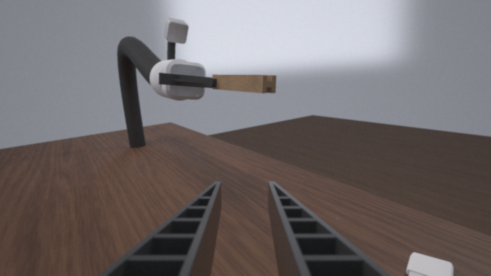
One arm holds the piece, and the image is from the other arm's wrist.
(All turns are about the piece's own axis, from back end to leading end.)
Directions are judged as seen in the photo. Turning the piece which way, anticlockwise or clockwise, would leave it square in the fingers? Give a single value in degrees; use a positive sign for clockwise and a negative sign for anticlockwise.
4
